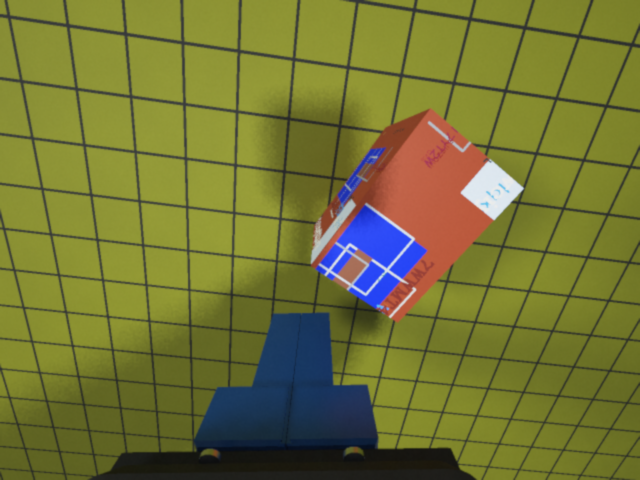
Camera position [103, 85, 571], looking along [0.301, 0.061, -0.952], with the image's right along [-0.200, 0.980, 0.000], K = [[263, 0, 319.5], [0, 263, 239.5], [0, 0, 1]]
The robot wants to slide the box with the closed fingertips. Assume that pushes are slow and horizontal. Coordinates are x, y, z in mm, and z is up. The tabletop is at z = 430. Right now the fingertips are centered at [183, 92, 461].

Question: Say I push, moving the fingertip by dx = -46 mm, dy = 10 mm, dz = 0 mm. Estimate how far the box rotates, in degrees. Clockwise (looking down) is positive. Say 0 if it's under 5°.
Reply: 7
